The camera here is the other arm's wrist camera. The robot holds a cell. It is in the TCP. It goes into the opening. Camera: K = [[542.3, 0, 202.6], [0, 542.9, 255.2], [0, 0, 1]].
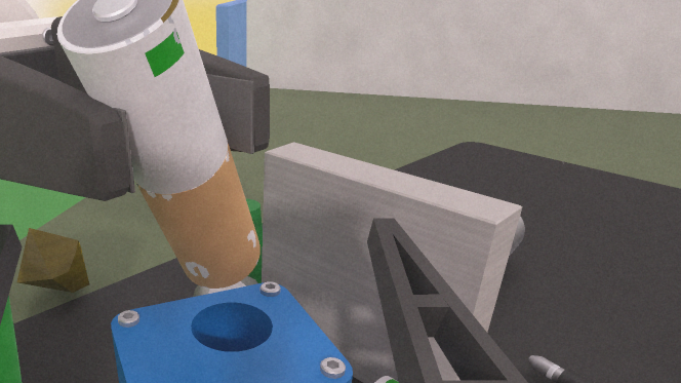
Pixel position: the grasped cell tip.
[220, 254]
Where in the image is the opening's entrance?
[231, 325]
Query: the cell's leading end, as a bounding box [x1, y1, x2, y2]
[182, 222, 260, 289]
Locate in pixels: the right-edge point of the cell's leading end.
[260, 248]
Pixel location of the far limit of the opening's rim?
[231, 302]
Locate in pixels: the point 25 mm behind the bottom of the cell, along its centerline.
[194, 192]
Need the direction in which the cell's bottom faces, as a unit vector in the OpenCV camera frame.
[0.26, 0.56, 0.79]
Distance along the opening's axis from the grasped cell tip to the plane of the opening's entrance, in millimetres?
24.8 mm
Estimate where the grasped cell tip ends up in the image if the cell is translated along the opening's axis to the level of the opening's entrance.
[222, 330]
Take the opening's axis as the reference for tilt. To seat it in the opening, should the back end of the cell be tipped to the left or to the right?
right
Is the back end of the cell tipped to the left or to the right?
left
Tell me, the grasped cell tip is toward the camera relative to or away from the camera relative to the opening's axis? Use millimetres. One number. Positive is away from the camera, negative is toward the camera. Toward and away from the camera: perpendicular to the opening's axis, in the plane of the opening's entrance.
-2.5
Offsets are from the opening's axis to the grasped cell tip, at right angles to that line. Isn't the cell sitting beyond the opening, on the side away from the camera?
No
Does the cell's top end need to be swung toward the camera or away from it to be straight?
The top end needs to be swung away from the camera.
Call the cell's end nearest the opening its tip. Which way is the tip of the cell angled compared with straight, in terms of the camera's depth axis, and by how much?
Away from the camera, 25°
